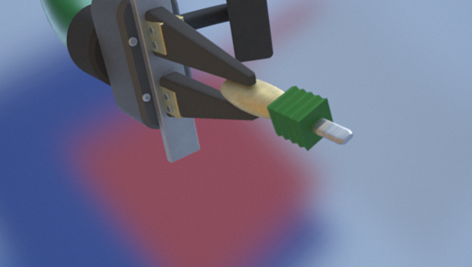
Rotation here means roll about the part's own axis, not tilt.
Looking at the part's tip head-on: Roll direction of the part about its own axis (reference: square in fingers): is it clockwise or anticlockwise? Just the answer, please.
Anticlockwise
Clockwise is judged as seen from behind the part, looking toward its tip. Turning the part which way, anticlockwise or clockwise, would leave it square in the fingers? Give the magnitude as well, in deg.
15 degrees anticlockwise
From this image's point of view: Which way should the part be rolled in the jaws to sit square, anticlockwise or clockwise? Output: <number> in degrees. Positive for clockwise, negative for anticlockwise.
15
